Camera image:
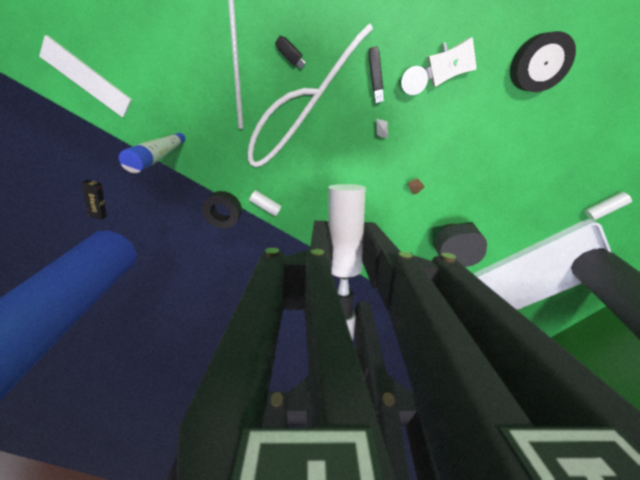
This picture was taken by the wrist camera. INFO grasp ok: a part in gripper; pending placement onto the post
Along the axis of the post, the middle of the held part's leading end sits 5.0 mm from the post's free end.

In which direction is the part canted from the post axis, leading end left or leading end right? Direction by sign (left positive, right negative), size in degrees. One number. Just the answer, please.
-3
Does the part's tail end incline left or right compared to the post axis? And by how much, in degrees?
Left, 3°
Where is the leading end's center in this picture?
(344, 269)
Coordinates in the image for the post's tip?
(344, 278)
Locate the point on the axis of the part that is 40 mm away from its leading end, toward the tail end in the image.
(346, 190)
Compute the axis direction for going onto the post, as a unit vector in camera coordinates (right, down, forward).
[-0.05, 0.94, 0.32]
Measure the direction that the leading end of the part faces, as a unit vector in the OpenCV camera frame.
[0.00, 0.95, 0.32]
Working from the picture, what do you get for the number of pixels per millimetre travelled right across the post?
2.0
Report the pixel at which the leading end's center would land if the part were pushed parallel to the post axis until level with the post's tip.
(344, 278)
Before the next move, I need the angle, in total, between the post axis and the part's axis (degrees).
3°
